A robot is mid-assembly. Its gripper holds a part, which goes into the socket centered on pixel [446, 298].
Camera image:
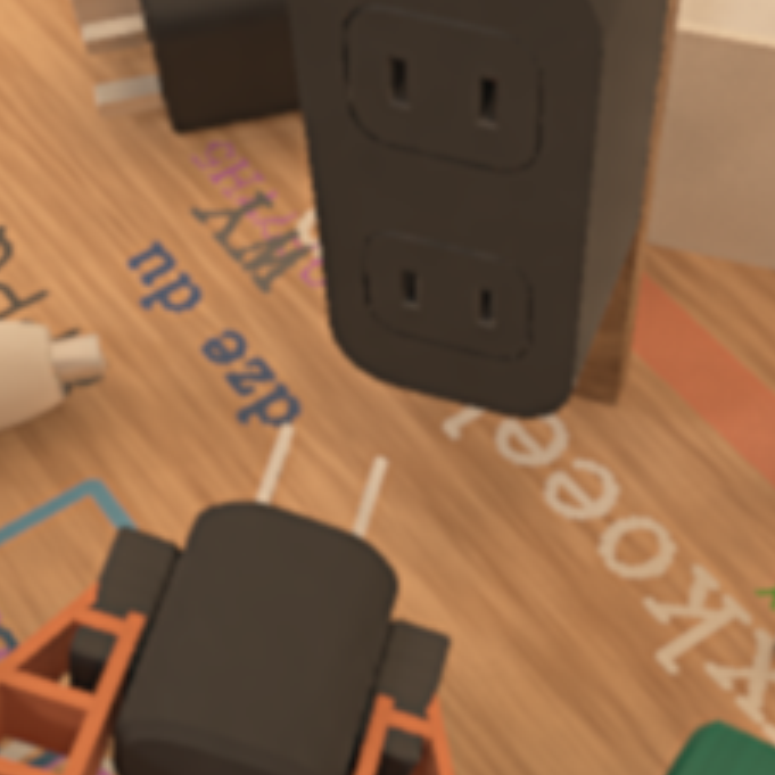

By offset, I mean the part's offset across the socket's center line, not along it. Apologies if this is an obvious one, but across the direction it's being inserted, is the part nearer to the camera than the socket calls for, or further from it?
nearer
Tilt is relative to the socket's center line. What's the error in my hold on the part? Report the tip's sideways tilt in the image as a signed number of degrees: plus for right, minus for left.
-6°
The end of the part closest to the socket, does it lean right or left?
It leans left.
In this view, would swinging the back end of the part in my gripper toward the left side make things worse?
No
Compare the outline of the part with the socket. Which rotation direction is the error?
Clockwise
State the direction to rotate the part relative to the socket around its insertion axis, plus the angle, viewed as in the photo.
counterclockwise, 16°
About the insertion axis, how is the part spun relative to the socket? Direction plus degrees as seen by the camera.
CW 16°
